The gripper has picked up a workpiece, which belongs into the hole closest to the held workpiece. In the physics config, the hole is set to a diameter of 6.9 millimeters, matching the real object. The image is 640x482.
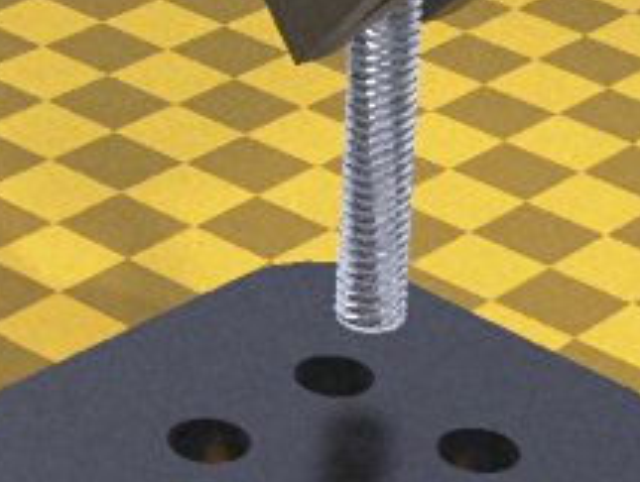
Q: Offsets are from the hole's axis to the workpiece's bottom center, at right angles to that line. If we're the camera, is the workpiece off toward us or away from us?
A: away from us
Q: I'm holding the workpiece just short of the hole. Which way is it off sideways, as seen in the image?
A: Right.
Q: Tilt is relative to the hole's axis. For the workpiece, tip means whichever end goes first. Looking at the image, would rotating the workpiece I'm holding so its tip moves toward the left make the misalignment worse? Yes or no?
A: No
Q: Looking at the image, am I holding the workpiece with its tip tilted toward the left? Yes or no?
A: No
